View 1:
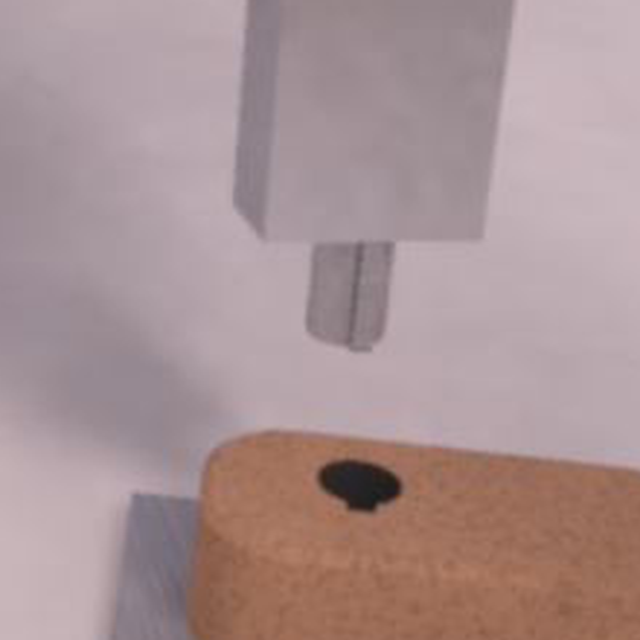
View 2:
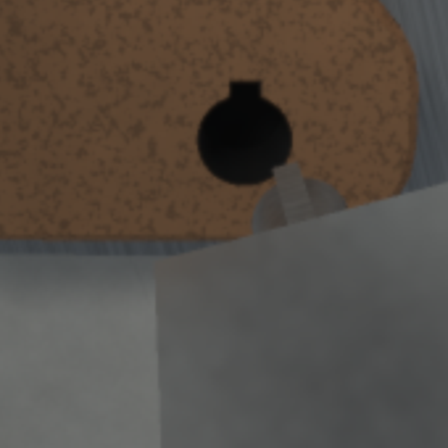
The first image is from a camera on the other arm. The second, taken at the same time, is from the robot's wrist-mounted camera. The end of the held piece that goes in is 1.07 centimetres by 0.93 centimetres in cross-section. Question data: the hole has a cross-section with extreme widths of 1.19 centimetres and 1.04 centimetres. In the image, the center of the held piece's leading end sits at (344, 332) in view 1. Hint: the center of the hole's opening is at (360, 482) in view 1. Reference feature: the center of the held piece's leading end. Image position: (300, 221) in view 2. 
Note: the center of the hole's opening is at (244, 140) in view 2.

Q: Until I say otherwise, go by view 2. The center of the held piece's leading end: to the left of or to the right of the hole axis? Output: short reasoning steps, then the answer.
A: Tip at (300, 221), hole at (244, 140)
Gap along the axis ≈ 18.4 mm
Pushed straight in, it lands at (285, 159)
Its miss has a component of 36.3 px to the right
Scale that way ≈ 9.24 px/mm
Offset = 36.3 / 9.24 = 3.9 mm
=> right

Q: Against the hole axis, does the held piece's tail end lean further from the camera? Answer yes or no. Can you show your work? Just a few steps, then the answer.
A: If it were straight, the held piece would be seen about 21° from end-on
It's seen about 27° from end-on
Its tail end leans 27 - 21 = 6° further from the camera, so its tip points nearer to the camera
=> yes

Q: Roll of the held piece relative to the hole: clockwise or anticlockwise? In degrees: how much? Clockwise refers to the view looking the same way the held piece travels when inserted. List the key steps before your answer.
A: Across its tip, its midline runs from (255, 233) to (345, 208)
Matched to the hole, that would run from (254, 221) to (346, 220)
So it's rolled about 16° anticlockwise
=> 16 degrees anticlockwise

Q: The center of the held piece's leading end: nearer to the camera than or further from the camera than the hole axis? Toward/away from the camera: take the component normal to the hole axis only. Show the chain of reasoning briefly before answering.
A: View 2: tip at (300, 221), hole at (244, 140)
View 1: tip at (344, 332), hole at (360, 482)
Let g be the gap along the axis, d the offset away from view 2's camera, and s the offset to the right in view 2
s ≈ 3.9 mm
In view 2 it looks 8.2 mm out along the axis: 0.3 g + 0.95 d - 0.05 s = 8.2
In view 1 it looks 16.7 mm out along the axis: 0.86 g + 0.48 d - 0.16 s = 16.7
Solving: g = 18.5 mm, d = 3.0 mm
=> further

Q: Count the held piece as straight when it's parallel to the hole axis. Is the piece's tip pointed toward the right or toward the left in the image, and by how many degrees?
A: Toward the left, 2°

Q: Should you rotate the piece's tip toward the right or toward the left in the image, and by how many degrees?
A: Toward the right, 2°

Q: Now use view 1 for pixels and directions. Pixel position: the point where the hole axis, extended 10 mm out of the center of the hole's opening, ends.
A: (372, 409)

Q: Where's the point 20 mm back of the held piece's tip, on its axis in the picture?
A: (362, 164)

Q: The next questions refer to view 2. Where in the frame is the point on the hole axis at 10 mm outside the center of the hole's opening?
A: (249, 170)

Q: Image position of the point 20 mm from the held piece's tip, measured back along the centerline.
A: (333, 332)

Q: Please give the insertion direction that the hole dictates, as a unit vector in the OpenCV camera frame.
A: [0.02, -0.19, 0.98]

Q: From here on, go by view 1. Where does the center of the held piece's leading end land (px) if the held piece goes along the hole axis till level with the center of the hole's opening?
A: (322, 469)

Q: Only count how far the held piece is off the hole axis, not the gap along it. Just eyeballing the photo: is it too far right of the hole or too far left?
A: It's too far left.

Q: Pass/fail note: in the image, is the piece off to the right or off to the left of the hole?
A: Off to the left
